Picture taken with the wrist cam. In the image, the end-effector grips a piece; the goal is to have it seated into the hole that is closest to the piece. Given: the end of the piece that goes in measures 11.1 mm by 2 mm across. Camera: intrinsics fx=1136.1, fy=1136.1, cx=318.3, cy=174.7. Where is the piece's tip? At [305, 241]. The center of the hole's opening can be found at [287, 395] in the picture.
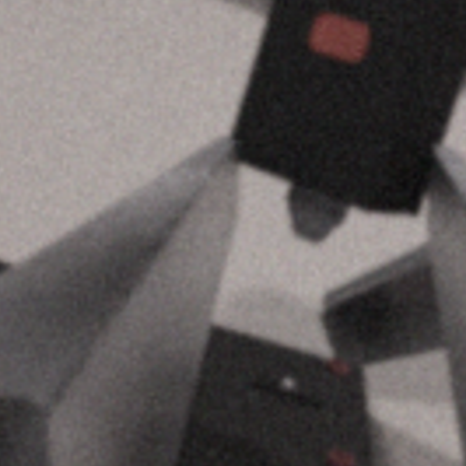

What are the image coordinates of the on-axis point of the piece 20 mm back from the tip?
[343, 122]
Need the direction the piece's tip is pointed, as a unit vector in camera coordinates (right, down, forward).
[-0.31, 0.95, 0.10]
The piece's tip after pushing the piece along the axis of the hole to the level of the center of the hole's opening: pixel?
[258, 387]
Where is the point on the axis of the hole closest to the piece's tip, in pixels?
[334, 249]
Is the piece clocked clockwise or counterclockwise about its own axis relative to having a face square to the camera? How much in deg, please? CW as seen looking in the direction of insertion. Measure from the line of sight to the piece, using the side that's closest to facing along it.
Clockwise, 26°
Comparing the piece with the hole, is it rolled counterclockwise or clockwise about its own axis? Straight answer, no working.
Clockwise
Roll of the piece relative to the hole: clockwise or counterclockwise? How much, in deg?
Clockwise, 30°
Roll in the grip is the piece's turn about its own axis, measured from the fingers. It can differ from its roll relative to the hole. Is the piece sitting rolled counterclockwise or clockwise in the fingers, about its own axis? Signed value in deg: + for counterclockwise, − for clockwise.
-27
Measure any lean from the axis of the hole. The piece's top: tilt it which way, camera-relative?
Toward the camera.
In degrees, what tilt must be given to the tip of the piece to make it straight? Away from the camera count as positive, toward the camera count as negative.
+6°
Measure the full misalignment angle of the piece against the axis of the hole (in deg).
6°
